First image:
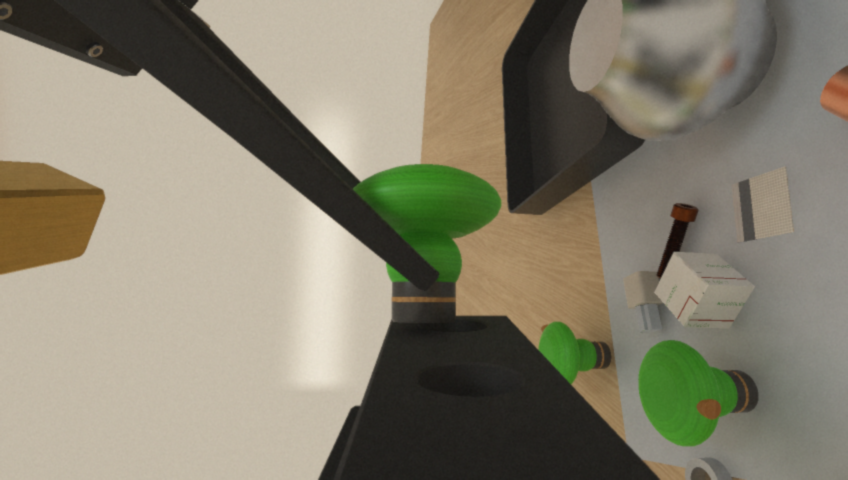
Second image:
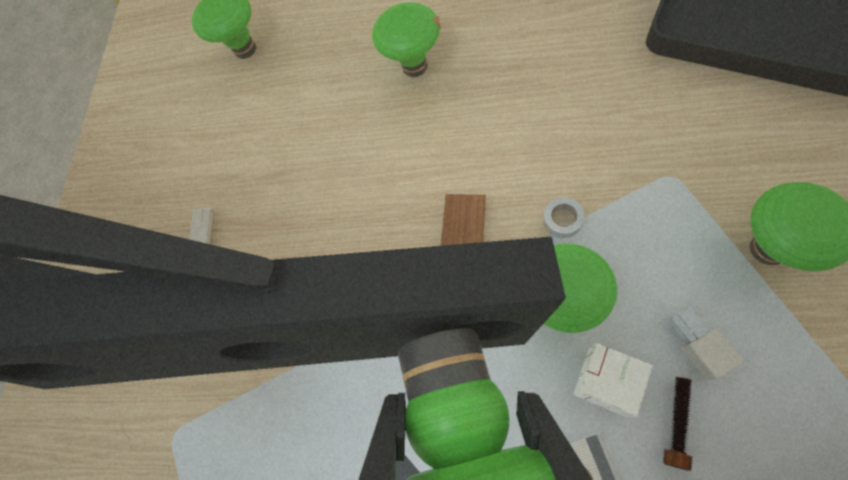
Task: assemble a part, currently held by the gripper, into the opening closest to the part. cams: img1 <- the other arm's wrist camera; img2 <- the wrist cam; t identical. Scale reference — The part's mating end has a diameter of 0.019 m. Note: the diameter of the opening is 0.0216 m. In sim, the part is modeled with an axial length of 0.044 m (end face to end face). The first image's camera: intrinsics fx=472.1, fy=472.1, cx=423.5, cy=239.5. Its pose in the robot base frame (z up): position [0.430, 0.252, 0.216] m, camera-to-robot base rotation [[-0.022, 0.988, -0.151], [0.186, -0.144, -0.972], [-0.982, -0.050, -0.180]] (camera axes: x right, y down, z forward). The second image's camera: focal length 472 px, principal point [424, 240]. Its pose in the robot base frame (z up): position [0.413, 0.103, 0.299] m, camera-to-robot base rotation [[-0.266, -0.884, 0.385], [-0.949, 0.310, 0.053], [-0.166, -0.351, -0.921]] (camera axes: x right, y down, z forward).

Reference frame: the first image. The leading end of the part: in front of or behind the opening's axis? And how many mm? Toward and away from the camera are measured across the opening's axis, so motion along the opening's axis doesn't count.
In front, 11.8 mm

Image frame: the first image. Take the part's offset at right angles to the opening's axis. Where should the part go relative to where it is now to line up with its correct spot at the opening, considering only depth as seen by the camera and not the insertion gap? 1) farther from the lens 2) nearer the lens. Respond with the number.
1

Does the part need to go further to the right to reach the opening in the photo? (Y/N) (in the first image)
Y

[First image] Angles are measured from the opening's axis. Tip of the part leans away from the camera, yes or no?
No

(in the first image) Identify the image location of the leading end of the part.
[423, 321]

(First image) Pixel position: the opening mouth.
[453, 324]

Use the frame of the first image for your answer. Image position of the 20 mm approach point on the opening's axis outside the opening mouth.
[453, 261]

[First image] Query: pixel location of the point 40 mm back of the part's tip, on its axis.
[424, 188]

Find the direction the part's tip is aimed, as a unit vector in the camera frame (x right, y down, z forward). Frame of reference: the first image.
[-0.01, 0.99, -0.12]

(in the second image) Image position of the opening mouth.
[479, 333]

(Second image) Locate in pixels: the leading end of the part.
[436, 341]

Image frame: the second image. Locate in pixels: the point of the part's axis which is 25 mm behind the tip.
[466, 456]

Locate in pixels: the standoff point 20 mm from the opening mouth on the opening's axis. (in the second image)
[491, 416]

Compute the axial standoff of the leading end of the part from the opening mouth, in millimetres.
3.2 mm

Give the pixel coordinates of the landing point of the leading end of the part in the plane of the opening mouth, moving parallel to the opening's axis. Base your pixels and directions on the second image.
[435, 328]

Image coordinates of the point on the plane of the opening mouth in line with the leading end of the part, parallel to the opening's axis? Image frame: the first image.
[423, 332]
